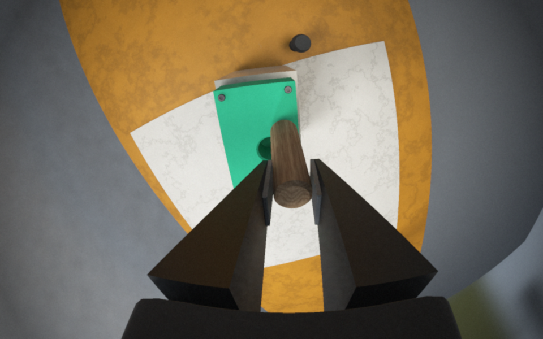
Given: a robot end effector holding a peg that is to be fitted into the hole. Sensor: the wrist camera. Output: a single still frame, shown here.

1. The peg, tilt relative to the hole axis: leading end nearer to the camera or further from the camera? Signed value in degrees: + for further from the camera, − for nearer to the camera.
-9
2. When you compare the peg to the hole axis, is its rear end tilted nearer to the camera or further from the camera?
Further
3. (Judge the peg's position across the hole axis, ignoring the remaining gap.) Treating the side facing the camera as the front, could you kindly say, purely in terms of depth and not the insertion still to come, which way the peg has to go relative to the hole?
Toward the back
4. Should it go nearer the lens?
No
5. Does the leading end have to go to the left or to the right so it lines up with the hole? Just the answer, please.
Left
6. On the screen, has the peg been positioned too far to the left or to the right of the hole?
It has been positioned too far to the right.
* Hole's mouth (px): [271, 149]
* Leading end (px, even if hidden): [283, 130]
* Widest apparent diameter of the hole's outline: 26 px
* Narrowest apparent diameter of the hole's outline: 23 px
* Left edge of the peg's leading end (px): [273, 131]
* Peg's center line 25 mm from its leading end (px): [286, 149]
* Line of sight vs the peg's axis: 29 deg
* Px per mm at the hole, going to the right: 1.3
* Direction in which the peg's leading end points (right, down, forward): [-0.03, -0.62, 0.78]
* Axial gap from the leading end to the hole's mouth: 1.3 mm
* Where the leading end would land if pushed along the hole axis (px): [283, 130]
